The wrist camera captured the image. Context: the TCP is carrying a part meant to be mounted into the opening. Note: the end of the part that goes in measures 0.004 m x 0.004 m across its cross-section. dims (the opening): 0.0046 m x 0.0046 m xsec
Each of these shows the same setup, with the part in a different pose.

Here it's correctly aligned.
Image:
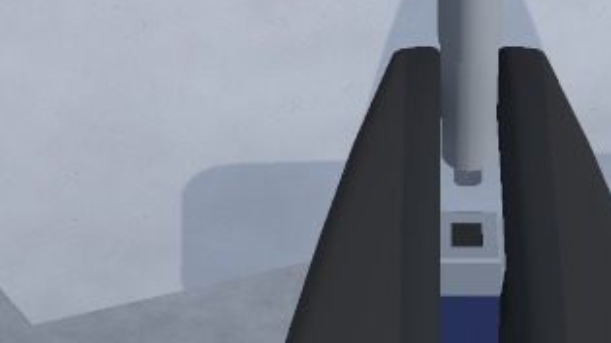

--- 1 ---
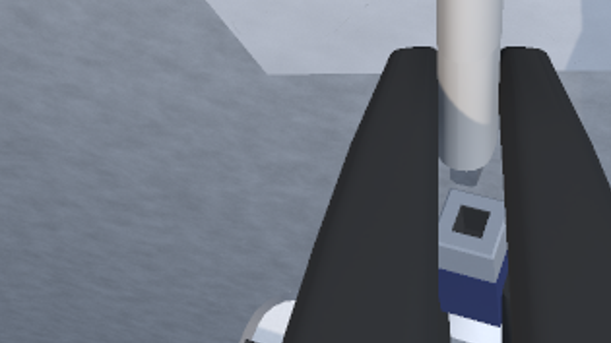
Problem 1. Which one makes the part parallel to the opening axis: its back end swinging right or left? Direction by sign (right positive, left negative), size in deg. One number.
-5
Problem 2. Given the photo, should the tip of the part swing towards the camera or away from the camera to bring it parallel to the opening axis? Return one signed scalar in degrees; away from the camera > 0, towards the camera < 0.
+12
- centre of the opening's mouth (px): (471,221)
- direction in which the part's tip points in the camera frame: [0.02, 0.80, 0.60]

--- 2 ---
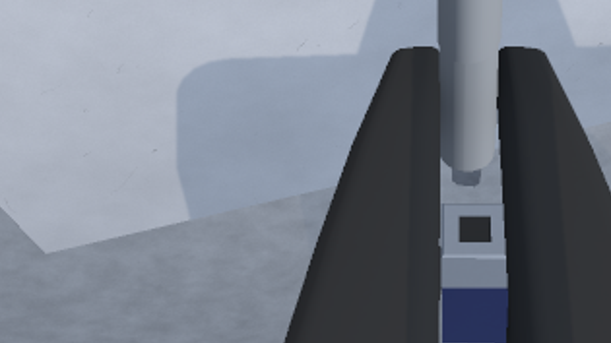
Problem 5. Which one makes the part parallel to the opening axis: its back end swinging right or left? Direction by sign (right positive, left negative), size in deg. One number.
0
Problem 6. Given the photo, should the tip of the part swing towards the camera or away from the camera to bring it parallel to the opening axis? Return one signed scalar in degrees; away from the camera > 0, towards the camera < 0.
+5
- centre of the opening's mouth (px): (474,228)
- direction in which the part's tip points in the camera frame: [0.02, 0.80, 0.60]

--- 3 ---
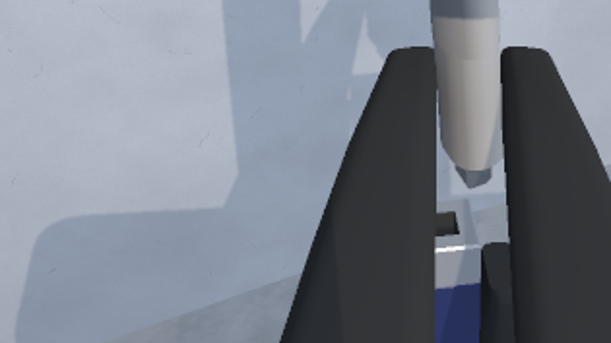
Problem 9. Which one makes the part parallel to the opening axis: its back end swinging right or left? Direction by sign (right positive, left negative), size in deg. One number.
+3
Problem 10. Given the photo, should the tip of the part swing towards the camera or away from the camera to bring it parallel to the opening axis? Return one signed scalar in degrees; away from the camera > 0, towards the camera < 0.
0
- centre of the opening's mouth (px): (441,224)
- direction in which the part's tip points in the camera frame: [0.08, 0.81, 0.58]

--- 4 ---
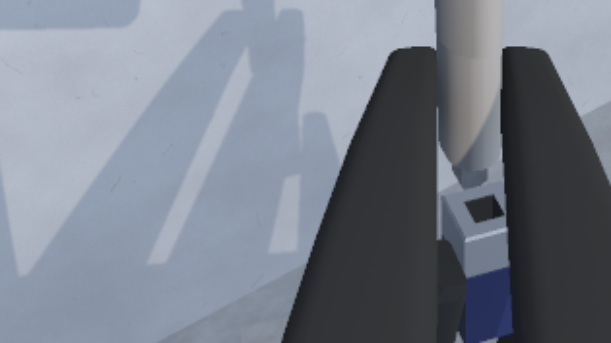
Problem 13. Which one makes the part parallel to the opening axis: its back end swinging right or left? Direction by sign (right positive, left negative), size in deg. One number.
0
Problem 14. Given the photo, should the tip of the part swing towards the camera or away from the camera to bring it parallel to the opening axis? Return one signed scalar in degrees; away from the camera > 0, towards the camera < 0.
0
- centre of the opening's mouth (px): (484,208)
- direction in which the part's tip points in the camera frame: [0.03, 0.82, 0.57]

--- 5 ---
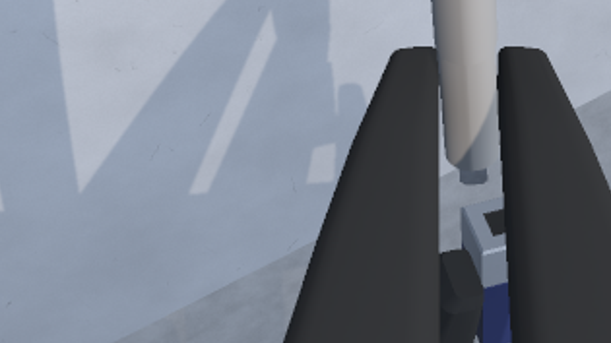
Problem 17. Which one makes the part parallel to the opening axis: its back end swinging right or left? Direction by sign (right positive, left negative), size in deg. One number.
+2
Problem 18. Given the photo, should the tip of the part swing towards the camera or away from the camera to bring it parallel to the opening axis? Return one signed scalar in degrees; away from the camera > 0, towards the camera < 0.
-1
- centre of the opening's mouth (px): (502,221)
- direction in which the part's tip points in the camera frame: [0.08, 0.79, 0.61]

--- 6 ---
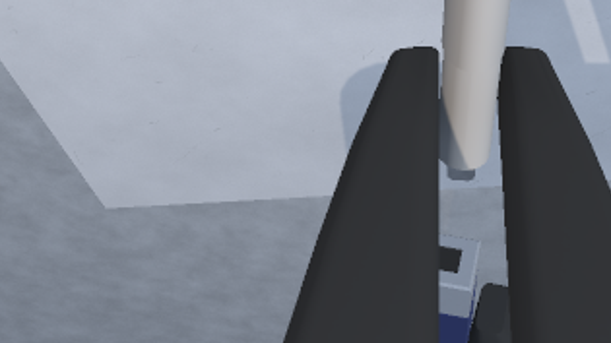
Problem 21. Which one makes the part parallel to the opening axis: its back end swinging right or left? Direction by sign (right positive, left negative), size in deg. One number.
0
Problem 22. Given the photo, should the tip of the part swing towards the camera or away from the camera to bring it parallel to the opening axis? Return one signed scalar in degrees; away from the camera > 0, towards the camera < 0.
0
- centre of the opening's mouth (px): (445,258)
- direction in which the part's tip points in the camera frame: [-0.03, 0.75, 0.66]

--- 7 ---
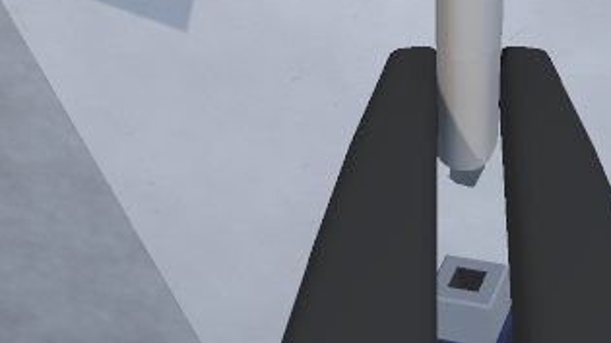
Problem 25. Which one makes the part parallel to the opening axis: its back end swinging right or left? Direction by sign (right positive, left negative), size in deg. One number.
-3
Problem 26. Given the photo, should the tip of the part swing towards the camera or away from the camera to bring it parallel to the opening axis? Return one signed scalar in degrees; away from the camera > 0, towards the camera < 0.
-11
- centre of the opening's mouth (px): (467,279)
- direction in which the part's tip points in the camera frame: [0.02, 0.80, 0.60]
